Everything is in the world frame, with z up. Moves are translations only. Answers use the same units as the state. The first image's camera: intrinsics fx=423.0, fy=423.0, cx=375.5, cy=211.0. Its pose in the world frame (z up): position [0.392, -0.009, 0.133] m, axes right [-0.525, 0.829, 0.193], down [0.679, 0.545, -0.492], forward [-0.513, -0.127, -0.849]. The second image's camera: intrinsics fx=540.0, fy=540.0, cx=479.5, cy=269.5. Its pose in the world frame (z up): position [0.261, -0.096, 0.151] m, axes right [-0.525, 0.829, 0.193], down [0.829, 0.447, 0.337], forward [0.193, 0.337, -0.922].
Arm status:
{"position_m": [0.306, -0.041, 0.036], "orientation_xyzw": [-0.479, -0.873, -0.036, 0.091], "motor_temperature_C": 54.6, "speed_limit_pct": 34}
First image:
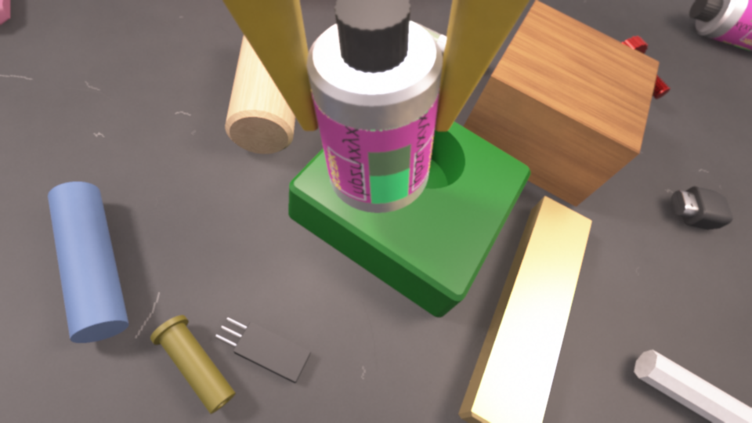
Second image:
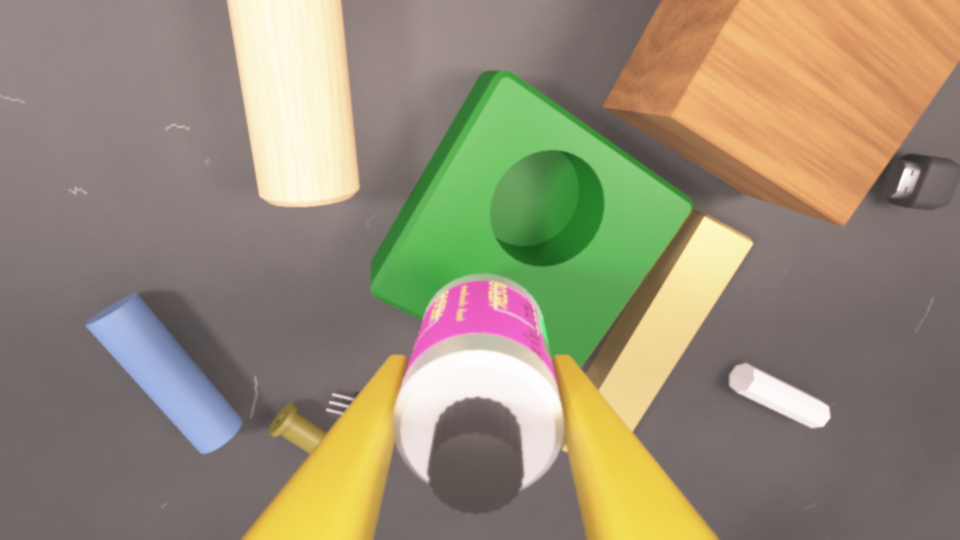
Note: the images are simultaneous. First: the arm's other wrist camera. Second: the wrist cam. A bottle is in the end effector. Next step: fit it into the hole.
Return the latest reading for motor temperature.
54.6 C
